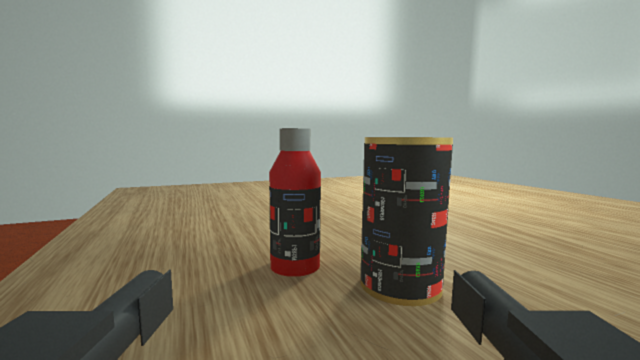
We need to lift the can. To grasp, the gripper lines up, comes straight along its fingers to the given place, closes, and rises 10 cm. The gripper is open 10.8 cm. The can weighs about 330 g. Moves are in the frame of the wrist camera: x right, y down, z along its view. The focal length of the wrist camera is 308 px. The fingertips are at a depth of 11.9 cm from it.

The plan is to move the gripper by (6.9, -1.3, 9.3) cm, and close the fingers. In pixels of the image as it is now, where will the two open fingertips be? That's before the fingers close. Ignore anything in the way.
(338, 221) and (494, 222)

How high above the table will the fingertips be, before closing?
6.4 cm

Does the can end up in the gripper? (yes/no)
no
